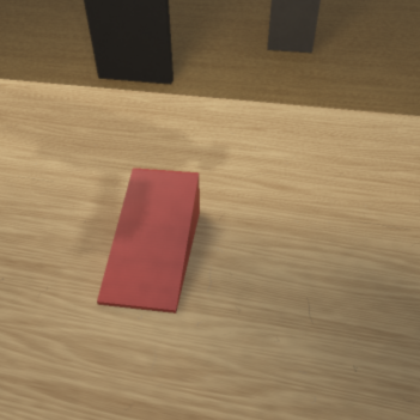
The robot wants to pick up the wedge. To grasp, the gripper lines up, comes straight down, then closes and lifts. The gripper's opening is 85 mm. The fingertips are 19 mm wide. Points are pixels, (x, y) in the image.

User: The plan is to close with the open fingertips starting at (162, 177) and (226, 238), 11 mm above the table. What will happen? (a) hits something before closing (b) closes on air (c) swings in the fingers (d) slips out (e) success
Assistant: d
